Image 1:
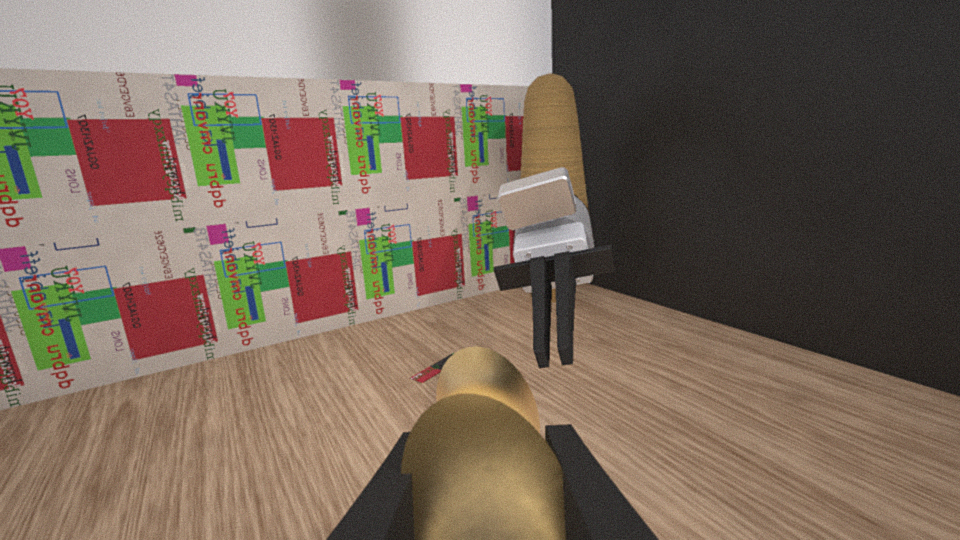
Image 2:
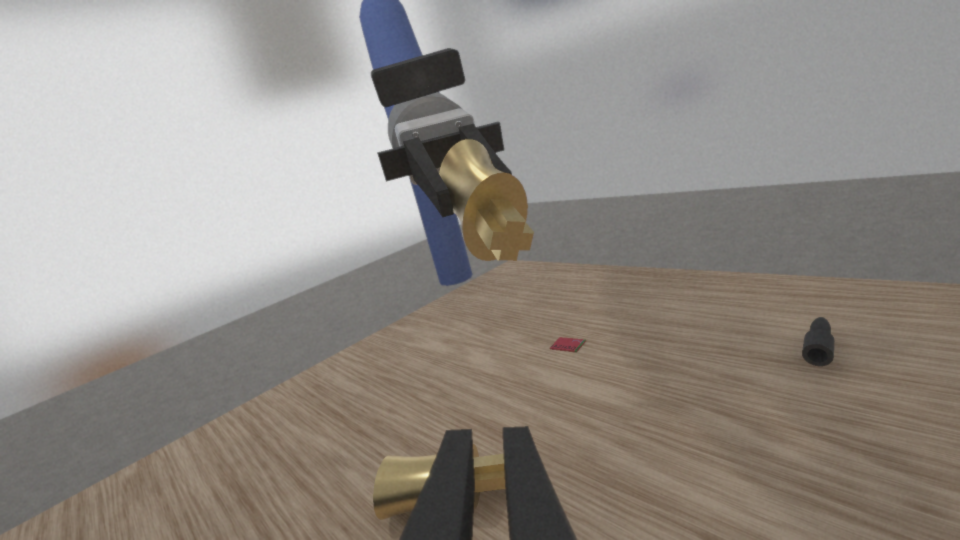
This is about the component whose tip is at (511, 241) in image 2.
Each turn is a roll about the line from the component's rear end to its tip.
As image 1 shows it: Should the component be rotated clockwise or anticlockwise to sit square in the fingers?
Clockwise
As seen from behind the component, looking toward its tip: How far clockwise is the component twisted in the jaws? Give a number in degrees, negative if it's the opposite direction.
-20
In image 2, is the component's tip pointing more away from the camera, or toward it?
Toward
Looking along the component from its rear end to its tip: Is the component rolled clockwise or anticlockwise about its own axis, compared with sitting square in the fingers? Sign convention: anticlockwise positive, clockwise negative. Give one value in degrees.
20
